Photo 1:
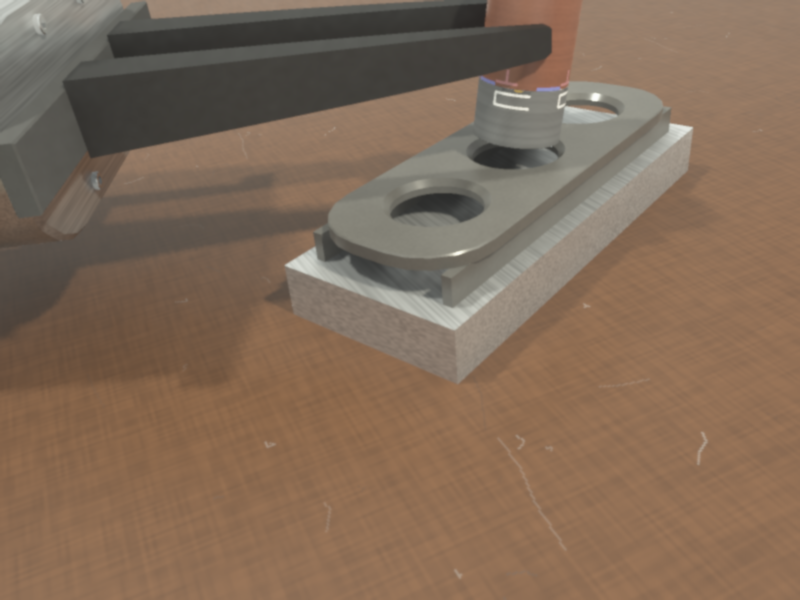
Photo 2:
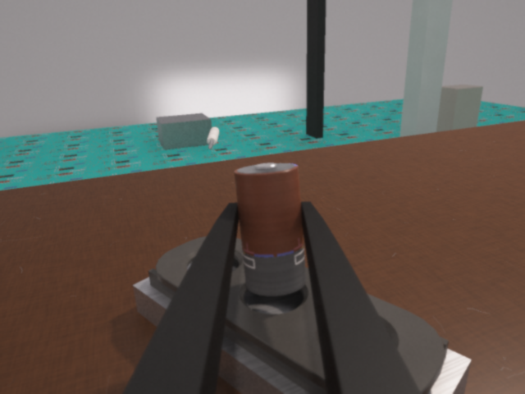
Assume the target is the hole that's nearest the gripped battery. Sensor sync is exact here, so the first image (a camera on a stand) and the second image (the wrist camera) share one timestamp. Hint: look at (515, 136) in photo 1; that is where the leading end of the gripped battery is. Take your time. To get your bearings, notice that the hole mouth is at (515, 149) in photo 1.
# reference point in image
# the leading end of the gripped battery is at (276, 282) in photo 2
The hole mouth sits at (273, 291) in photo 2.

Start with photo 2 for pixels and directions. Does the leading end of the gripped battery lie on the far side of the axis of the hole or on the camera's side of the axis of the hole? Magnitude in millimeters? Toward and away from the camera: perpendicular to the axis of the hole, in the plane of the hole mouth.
0 mm
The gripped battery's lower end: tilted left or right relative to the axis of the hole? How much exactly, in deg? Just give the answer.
right, 3 degrees
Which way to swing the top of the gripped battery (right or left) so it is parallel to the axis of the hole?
right
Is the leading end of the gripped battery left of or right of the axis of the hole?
right
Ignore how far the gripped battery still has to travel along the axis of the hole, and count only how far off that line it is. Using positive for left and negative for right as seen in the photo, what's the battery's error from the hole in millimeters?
-1 mm
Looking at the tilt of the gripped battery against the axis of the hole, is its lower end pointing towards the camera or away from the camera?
towards
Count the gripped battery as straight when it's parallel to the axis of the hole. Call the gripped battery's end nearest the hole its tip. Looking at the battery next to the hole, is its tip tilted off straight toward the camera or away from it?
Its tip is tilted off toward the camera.
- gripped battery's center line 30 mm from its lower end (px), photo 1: (530, 32)
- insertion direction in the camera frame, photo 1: [0.08, 0.83, 0.55]
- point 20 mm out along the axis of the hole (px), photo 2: (272, 251)
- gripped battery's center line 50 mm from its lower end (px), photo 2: (265, 167)
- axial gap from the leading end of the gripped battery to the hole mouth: 5 mm
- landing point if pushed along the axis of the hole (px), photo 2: (276, 291)
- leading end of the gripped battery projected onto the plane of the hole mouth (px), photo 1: (515, 150)
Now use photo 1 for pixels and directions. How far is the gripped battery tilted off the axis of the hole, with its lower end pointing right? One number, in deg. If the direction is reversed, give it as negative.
-8
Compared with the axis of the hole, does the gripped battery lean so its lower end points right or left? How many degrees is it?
left, 8 degrees
